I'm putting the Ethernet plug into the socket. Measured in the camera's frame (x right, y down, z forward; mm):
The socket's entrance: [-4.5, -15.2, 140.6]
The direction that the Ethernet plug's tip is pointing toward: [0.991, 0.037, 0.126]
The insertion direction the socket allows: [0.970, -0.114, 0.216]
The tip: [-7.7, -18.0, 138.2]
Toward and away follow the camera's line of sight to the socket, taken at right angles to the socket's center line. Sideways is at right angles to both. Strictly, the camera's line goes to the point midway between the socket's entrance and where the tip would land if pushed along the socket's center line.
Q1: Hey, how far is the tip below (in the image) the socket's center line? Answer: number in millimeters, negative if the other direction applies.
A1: -3.4

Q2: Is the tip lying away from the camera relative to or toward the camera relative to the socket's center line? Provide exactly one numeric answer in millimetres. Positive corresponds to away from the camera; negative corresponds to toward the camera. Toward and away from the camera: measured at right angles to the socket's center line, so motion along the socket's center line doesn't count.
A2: -1.4

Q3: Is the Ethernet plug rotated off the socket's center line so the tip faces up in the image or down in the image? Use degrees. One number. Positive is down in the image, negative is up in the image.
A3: 8

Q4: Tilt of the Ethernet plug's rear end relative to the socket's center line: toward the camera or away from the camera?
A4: Away
